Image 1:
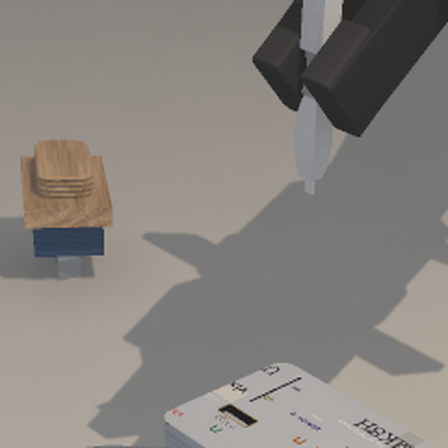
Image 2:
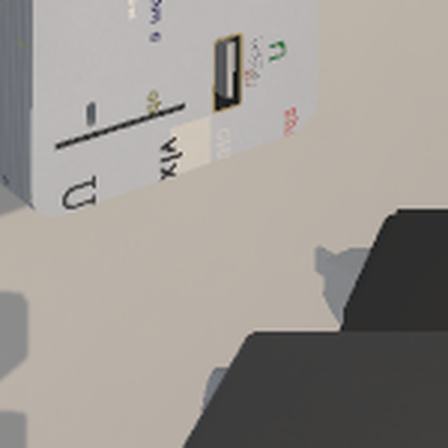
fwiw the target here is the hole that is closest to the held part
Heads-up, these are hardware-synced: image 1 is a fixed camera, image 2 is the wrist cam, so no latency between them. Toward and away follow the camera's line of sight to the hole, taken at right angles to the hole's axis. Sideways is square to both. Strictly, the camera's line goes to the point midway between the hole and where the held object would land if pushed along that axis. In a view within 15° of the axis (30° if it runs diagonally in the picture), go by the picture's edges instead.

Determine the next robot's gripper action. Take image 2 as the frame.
It's lined up and straight, so push it straight in.
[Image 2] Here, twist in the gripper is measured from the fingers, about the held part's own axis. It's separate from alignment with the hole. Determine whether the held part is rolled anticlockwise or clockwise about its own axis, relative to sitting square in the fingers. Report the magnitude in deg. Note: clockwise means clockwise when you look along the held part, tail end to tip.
Can't tell exactly from this view: probably between 30.0 deg clockwise and 8.0 deg anticlockwise. I'd look again from closer, or from another side.
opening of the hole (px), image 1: [295, 388]
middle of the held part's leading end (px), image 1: [309, 192]
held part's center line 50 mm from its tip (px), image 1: [321, 14]
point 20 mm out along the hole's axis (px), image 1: [299, 332]
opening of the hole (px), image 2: [91, 114]
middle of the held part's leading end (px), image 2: [317, 258]
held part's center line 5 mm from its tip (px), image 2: [339, 272]
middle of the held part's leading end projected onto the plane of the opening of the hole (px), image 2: [91, 114]
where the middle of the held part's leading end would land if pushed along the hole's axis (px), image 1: [295, 388]
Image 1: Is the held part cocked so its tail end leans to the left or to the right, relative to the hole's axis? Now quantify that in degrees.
0.0 deg
